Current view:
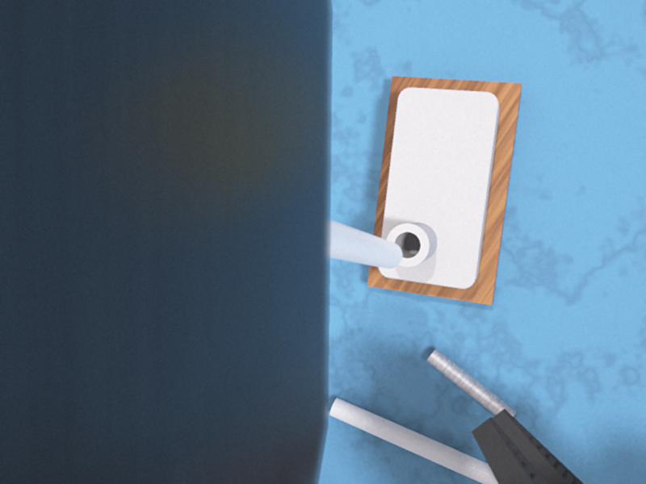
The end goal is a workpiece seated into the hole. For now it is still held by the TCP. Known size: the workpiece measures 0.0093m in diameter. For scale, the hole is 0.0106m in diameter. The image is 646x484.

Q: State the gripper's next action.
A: Tilt the workpiece's back end 3° right and 8° toward the bottom of the picture, pivoting on its tip. Shift the workpiece 2 mm toward the top of the picture. Then guide it straight in.
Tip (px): [389, 255]
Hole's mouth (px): [407, 245]
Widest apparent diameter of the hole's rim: 27 px
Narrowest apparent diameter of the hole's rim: 26 px
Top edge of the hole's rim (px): [407, 231]
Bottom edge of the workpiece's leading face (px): [388, 268]
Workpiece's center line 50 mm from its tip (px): [344, 243]
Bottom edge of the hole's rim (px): [407, 258]
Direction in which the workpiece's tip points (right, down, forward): [0.34, 0.09, 0.94]

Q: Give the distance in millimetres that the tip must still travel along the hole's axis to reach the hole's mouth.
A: Can't tell exactly when looking along the axis: probably 13 to 39 mm. A side view would help.
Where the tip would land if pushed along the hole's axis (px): [407, 249]
